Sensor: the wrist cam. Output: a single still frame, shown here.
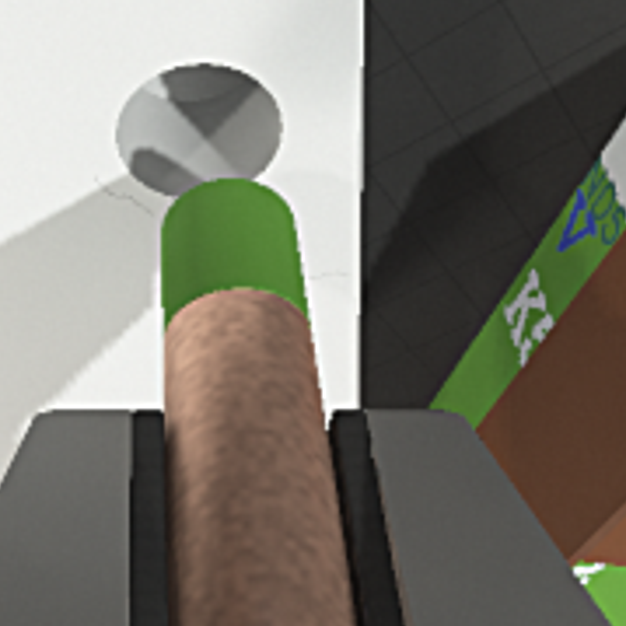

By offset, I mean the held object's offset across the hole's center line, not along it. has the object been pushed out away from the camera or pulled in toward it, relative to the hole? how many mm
pushed out away from the camera, 4.3 mm

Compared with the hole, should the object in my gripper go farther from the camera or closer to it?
It should go closer to the camera.

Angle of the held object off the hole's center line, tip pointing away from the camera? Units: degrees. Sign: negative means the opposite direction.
4

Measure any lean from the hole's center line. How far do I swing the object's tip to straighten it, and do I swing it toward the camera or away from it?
4°, toward the camera
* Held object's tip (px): (227, 230)
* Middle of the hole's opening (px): (198, 135)
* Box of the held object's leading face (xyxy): [163, 177, 292, 279]
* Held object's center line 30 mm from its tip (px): (254, 543)
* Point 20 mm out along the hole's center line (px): (213, 319)
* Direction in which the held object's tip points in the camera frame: [0.01, -0.72, 0.70]
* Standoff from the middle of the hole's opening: 6.6 mm
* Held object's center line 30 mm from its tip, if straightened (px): (259, 564)
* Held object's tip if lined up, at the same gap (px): (203, 189)
